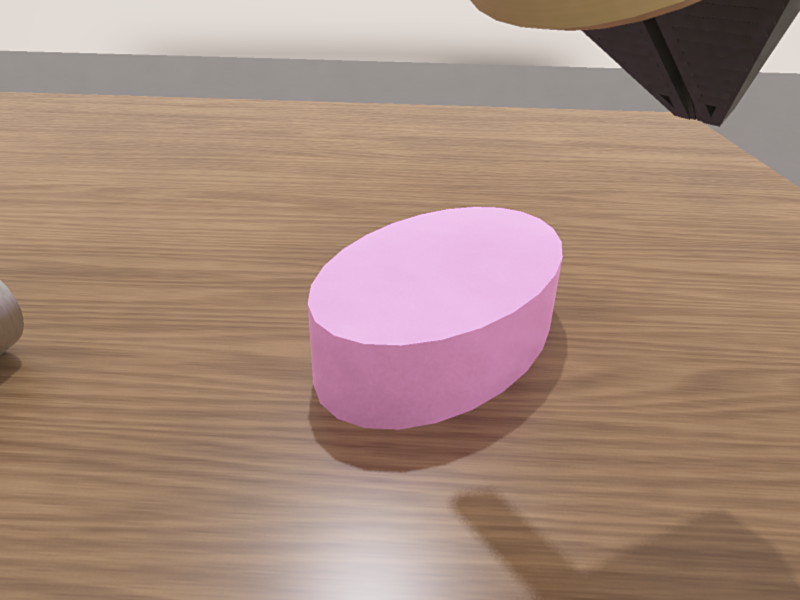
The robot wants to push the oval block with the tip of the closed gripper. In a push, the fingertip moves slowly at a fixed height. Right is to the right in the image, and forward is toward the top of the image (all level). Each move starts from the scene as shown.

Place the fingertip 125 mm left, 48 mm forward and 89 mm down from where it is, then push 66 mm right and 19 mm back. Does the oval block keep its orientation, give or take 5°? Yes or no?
No

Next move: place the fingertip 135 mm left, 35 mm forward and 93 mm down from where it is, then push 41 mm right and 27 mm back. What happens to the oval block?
It slides, and turns counterclockwise by about 20° (seen from above).

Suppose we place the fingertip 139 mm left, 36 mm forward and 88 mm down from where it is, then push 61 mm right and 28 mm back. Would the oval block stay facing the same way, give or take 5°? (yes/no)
no

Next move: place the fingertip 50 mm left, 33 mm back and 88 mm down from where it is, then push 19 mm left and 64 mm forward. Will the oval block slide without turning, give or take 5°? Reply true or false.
false

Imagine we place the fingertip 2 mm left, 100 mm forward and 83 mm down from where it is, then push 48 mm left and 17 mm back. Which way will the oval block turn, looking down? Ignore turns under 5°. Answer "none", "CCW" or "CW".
CCW
